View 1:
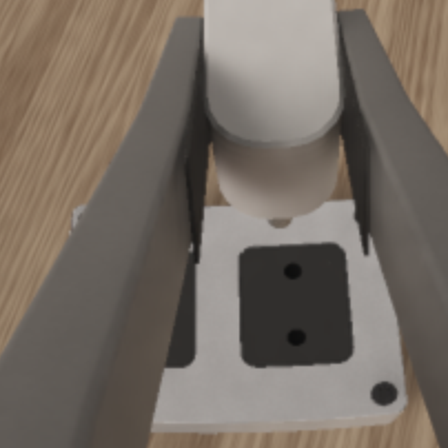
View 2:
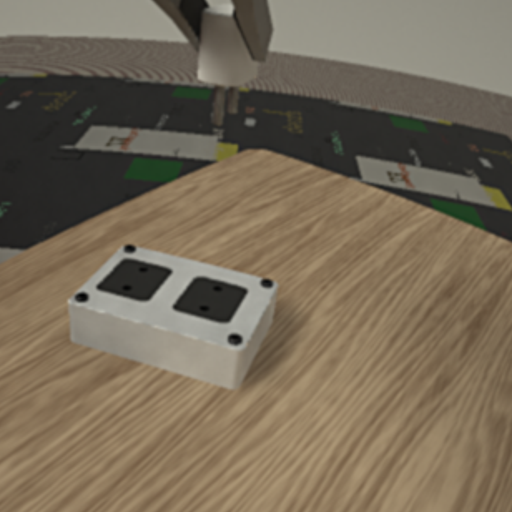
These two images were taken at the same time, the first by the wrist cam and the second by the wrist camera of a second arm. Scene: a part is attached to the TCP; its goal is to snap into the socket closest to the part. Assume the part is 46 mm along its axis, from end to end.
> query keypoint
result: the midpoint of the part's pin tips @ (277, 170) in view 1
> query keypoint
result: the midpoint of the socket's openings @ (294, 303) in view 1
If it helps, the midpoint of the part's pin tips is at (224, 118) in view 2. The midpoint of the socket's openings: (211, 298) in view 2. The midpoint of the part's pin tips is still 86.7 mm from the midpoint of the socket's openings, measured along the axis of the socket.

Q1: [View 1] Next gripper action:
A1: Shift the part 3 mm right and 3 mm towards the camera. Then push it straight in.
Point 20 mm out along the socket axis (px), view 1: (294, 283)
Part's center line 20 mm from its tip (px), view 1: (275, 122)
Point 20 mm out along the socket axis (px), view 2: (215, 261)
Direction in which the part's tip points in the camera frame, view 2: [-0.05, 0.75, 0.65]
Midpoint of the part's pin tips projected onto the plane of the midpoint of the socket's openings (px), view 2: (207, 294)
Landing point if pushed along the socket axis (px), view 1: (283, 295)
